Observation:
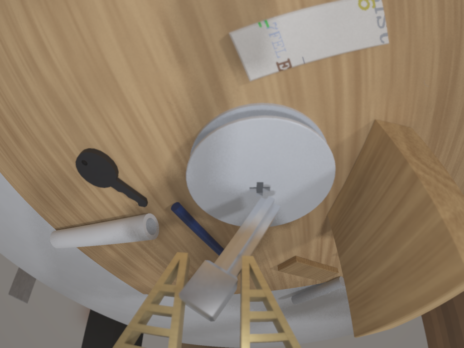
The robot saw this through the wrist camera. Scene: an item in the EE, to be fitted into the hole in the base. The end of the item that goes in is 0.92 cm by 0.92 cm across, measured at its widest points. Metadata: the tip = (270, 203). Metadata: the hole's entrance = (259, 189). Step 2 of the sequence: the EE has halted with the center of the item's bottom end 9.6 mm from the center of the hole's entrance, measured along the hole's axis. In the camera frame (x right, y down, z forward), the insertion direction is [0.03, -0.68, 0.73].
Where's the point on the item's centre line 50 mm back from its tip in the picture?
(201, 303)
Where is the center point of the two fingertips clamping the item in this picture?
(215, 258)
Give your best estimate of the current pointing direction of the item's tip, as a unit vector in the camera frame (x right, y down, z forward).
[0.54, -0.62, 0.58]
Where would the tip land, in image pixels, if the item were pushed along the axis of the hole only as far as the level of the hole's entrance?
(268, 187)
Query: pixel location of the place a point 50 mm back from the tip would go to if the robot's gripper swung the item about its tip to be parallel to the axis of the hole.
(279, 323)
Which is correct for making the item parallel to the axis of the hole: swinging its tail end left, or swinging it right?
right
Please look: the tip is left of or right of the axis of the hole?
right
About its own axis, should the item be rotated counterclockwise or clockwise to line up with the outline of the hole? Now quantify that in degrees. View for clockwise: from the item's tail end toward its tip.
counterclockwise, 5.1 degrees
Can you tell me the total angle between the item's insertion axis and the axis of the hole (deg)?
31.1 degrees
